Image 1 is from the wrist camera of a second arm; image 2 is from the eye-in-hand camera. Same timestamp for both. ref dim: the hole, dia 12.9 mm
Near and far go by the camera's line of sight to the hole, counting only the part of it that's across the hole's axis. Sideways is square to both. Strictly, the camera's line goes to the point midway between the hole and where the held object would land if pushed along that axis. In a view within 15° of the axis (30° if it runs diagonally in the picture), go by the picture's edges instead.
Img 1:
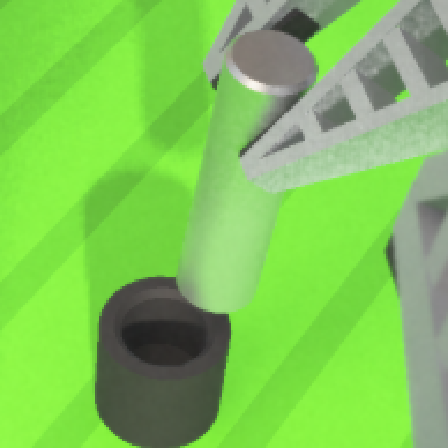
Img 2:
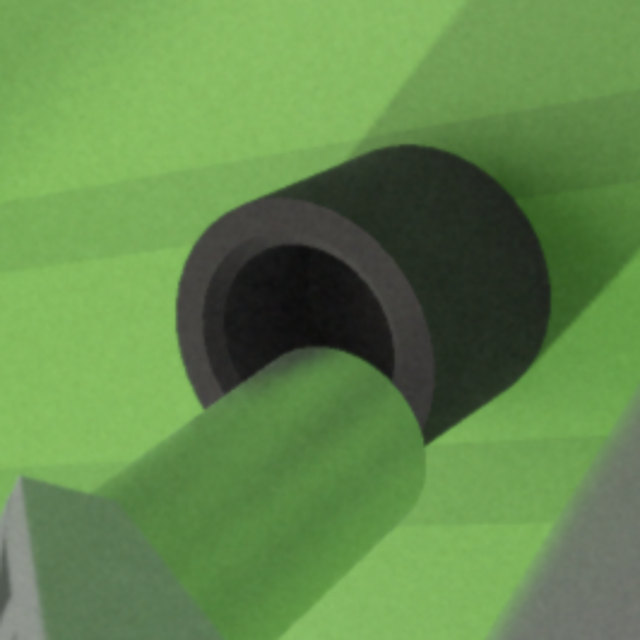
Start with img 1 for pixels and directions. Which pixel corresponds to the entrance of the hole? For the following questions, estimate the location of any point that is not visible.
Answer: x=165, y=326
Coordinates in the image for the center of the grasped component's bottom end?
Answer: x=215, y=284
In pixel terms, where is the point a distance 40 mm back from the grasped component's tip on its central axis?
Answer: x=267, y=79
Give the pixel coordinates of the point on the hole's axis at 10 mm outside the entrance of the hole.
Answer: x=170, y=282
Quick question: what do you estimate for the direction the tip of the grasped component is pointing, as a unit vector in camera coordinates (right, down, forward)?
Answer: [-0.14, 0.63, 0.77]
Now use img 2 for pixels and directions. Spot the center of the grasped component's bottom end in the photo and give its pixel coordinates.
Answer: x=340, y=437
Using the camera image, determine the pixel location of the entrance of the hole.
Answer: x=298, y=344
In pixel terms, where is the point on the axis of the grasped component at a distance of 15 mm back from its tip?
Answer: x=215, y=539
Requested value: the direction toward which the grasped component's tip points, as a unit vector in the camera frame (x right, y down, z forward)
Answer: [0.59, -0.17, 0.79]
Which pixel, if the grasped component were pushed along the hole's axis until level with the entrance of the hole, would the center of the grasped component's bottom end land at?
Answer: x=394, y=402
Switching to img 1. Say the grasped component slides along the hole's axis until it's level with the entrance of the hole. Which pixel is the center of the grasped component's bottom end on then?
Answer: x=211, y=314
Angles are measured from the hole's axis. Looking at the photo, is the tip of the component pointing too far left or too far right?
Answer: It's pointing too far left.
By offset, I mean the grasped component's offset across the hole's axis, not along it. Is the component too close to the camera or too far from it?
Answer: Too far
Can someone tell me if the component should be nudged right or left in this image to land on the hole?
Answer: It should be nudged left.
